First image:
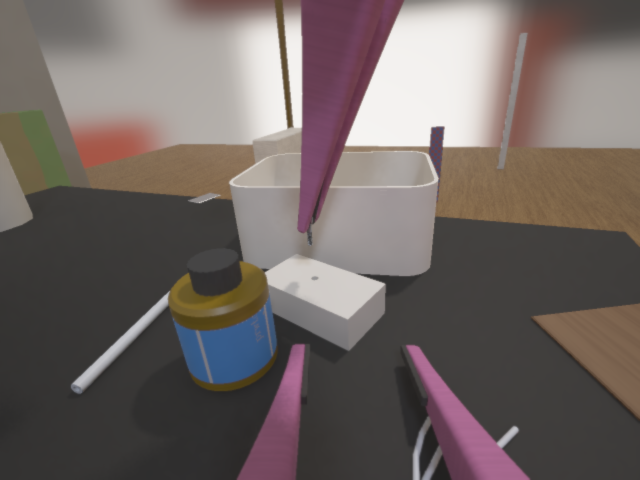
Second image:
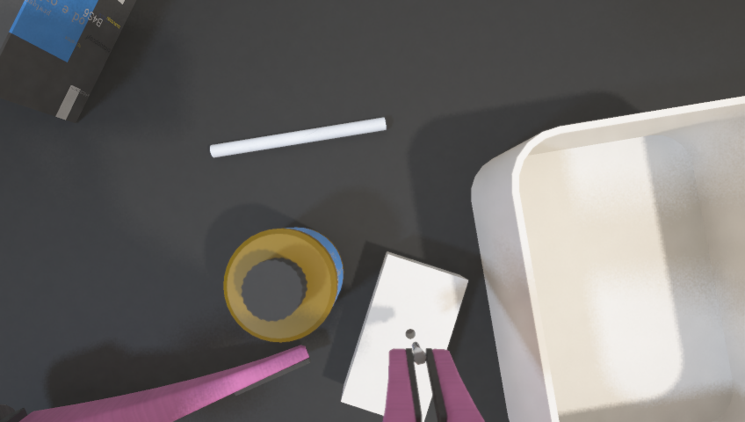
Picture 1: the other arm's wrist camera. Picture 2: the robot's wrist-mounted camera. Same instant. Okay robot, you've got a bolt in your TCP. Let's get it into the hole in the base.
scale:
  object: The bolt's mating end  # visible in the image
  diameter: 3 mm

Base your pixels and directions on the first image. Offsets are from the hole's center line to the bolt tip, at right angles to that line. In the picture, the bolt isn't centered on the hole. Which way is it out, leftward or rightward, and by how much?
Leftward, 1.1 mm

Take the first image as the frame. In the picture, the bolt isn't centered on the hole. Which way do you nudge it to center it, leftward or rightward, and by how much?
Rightward, 1.1 mm
